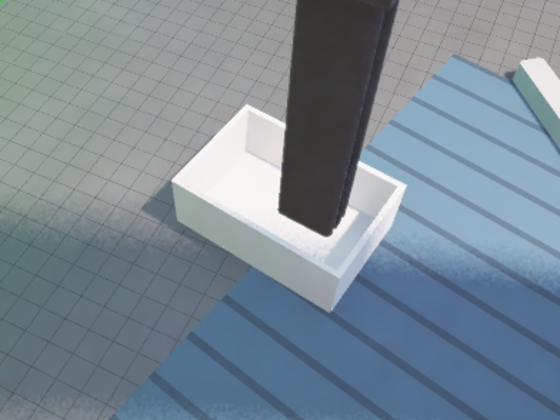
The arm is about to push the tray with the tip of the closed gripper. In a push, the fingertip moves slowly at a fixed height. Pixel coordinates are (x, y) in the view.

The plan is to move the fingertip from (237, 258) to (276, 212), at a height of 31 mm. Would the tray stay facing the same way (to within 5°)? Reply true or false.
true
